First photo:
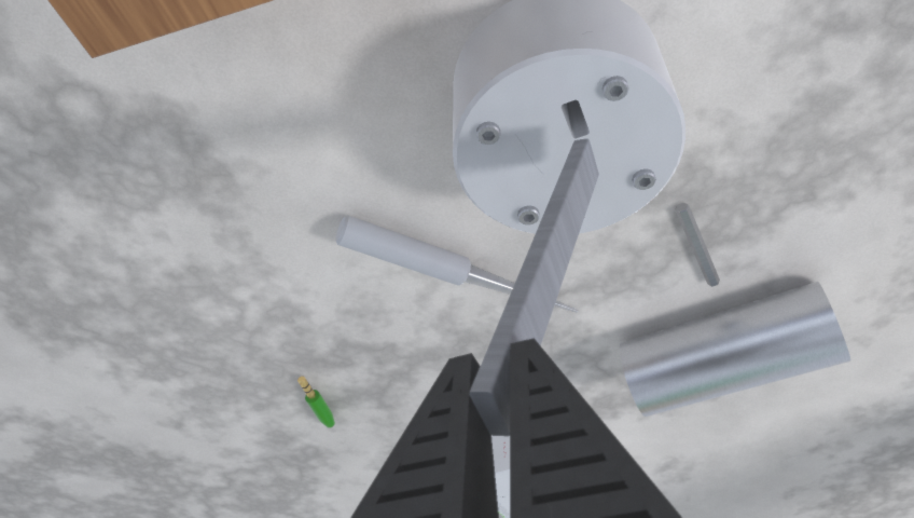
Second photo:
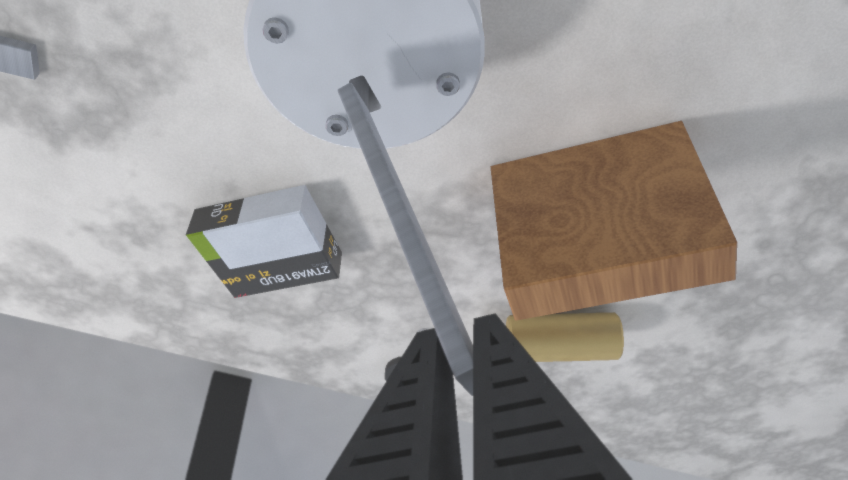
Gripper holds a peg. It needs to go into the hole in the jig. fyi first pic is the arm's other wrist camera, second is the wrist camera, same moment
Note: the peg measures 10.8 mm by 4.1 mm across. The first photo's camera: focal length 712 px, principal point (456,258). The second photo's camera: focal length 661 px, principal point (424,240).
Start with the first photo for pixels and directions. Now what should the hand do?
Swing the peg's rear end 17° right and 10° farther from the camera, pivoting on its leading end. Shift the peg 0.7 mm left and 5.1 mm closer to the camera. Then slide it straight in.
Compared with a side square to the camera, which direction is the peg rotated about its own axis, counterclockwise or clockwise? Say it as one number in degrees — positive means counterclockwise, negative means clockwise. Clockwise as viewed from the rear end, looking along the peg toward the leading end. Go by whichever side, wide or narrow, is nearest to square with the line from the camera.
32
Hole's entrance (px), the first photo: (575,119)
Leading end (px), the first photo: (586,158)
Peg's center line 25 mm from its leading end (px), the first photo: (564,217)
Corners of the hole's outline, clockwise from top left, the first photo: (560,105), (577,98), (590,133), (573,139)
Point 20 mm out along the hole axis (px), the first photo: (585,170)
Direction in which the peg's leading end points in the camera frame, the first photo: [0.33, -0.62, 0.72]
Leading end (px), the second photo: (353,100)
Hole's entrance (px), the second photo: (365,94)
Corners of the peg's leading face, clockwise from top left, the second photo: (336,89), (351,81), (369,110), (355,118)
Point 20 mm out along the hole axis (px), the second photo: (360,141)
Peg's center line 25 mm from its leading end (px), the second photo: (382,168)
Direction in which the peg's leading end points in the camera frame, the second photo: [-0.33, -0.74, 0.59]
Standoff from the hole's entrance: 9.6 mm
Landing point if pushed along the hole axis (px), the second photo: (356,79)
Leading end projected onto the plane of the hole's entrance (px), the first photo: (581,134)
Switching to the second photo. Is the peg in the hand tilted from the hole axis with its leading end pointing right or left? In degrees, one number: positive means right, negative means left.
-20
